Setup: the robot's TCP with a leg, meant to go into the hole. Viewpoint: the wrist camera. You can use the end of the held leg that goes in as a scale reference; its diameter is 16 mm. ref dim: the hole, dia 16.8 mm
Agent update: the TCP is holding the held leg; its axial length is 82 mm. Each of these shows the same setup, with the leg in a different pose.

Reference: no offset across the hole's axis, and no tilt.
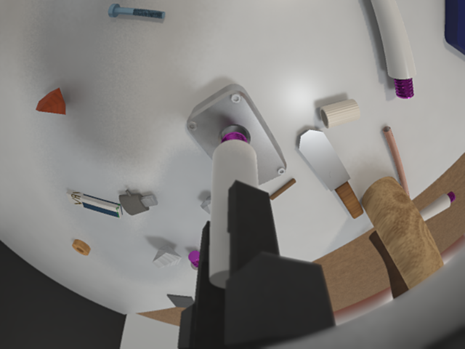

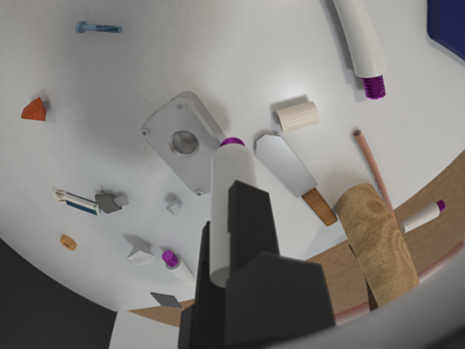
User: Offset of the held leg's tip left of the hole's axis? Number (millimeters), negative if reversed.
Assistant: -30

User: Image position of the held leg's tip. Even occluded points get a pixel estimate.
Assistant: (232, 148)

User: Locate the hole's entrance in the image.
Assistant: (183, 144)

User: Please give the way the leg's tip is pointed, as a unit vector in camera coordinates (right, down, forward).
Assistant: [-0.01, -0.56, 0.83]

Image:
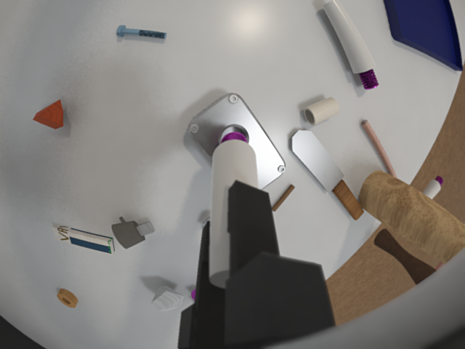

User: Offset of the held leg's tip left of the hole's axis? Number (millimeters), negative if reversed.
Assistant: 2

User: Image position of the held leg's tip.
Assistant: (234, 143)

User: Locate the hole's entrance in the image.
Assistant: (234, 139)

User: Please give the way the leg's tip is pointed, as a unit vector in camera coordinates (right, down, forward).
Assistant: [0.00, -0.61, 0.80]

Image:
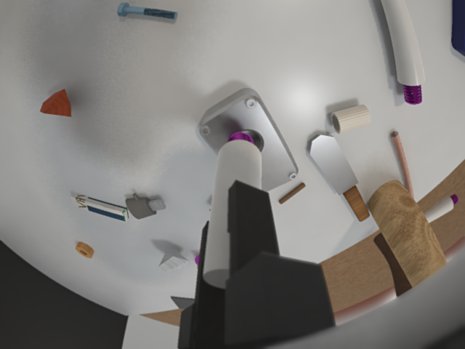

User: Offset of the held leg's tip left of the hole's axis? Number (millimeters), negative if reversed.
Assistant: 4

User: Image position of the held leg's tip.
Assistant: (240, 143)

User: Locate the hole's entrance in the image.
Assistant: (247, 144)

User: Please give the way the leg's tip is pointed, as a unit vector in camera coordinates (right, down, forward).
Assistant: [0.07, -0.60, 0.80]

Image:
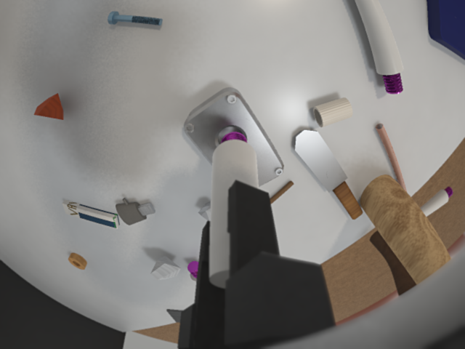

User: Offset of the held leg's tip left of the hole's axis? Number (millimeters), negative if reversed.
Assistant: -2

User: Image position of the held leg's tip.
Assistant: (234, 143)

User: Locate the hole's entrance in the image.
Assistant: (231, 140)

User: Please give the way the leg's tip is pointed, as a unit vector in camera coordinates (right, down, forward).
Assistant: [0.00, -0.61, 0.80]

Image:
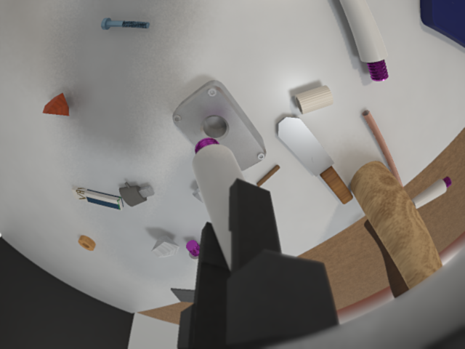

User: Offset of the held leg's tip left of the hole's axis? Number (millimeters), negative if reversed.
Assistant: 2

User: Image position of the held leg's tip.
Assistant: (207, 149)

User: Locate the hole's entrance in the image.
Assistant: (214, 128)

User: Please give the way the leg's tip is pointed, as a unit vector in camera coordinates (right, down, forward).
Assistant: [-0.28, -0.55, 0.78]

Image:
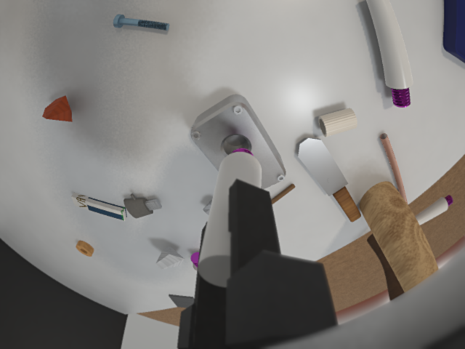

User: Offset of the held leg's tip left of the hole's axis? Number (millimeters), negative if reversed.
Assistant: -3

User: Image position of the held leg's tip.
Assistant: (242, 159)

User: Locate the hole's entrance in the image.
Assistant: (236, 147)

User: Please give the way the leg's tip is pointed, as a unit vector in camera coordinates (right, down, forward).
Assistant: [0.10, -0.44, 0.89]

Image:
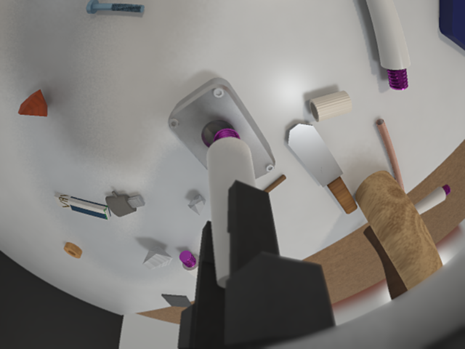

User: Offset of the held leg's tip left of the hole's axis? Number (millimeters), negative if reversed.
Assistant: -5

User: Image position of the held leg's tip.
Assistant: (226, 139)

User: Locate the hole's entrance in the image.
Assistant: (218, 135)

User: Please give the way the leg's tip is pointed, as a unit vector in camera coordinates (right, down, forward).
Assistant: [-0.08, -0.64, 0.77]
